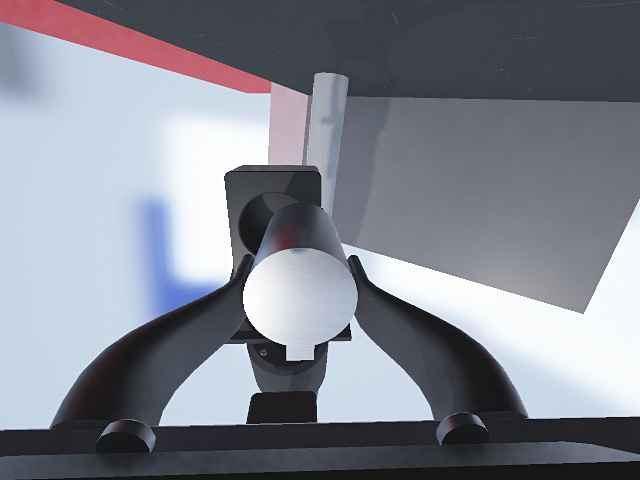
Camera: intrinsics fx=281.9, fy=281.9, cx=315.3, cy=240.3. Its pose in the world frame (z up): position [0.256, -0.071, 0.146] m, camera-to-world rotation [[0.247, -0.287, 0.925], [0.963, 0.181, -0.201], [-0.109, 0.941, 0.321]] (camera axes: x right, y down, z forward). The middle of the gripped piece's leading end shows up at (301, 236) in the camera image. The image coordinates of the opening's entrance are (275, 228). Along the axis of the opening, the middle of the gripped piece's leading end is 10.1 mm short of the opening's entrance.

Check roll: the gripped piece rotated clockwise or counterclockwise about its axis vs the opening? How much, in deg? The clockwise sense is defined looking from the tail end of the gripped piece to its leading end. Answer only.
clockwise, 1.3 degrees
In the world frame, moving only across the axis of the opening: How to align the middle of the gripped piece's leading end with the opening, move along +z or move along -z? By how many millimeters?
+z, 1 mm
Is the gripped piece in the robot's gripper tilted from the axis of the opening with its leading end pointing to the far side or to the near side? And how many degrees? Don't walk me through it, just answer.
0.0 degrees
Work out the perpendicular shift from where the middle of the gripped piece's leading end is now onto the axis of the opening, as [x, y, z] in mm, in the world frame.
[-3.6, -11.8, 0.7]
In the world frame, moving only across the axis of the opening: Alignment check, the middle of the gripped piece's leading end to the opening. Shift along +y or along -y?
-y
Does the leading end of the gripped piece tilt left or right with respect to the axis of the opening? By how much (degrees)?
0.0 degrees
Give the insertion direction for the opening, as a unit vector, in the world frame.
[0.96, -0.29, -0.02]
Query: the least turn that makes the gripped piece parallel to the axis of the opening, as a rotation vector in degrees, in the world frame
[0, 0, 0]
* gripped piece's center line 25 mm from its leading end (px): (301, 260)
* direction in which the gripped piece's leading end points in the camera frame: [-0.04, -0.35, 0.94]
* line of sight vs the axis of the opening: 18.7 degrees
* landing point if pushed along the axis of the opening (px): (301, 229)
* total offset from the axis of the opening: 12 mm
